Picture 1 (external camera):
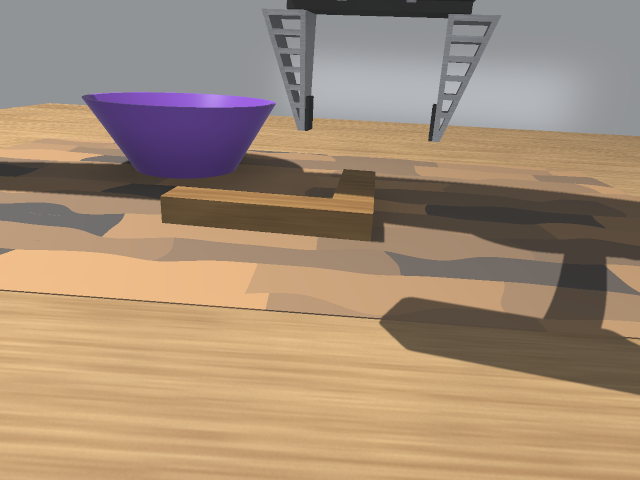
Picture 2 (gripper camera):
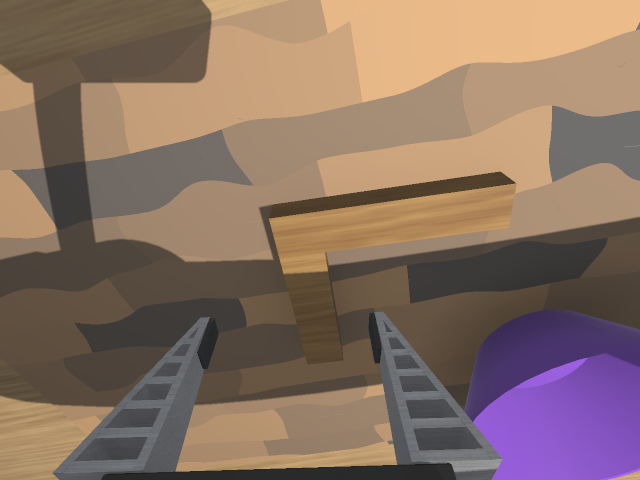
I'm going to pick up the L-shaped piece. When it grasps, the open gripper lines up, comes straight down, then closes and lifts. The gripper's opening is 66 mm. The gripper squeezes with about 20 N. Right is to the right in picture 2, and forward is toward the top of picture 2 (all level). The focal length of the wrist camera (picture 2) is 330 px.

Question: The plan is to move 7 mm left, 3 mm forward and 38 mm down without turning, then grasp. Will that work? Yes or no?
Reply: Yes

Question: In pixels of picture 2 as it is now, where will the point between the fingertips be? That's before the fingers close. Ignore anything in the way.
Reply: (283, 265)

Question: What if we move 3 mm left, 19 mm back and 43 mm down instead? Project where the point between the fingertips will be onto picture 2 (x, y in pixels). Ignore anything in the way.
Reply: (293, 290)

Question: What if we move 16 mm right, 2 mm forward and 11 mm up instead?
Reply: (330, 338)

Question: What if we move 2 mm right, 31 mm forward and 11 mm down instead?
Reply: (295, 249)

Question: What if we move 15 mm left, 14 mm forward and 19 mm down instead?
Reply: (261, 269)
